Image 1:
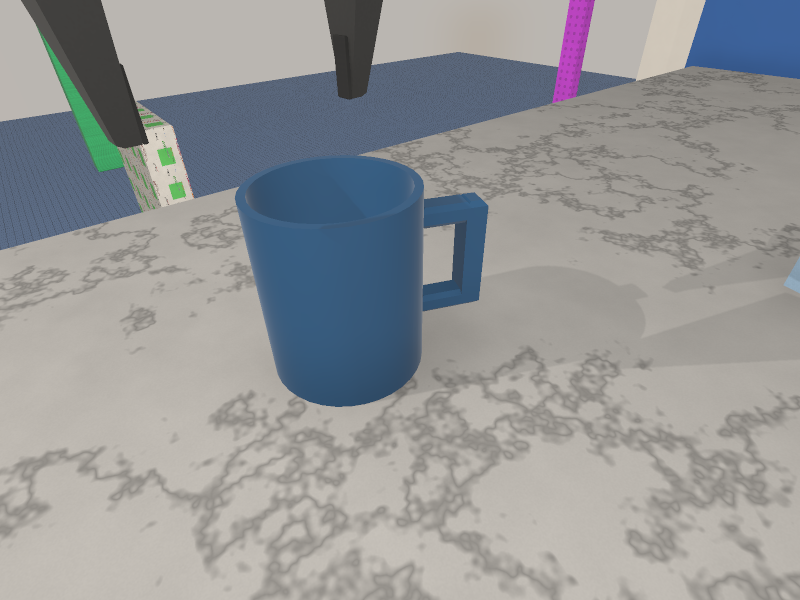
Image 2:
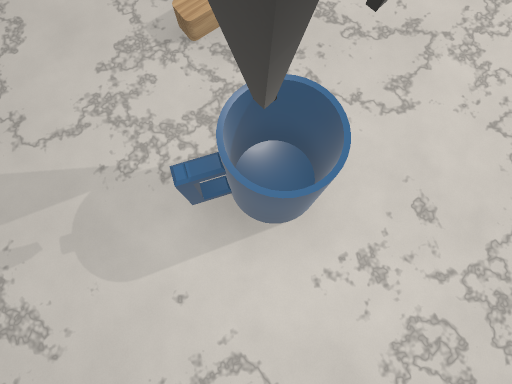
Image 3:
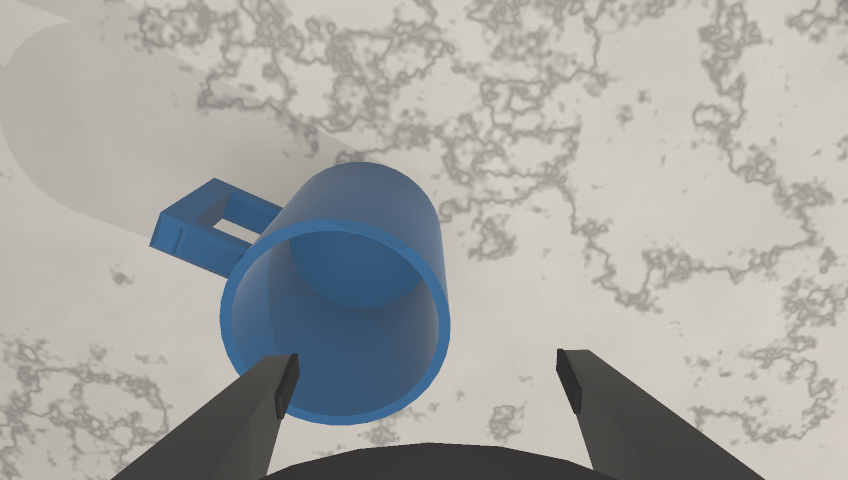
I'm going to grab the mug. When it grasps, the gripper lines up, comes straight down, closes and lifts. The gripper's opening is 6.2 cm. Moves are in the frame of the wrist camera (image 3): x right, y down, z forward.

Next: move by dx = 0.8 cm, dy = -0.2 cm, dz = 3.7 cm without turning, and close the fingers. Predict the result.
It's held firmly, and lifts cleanly.
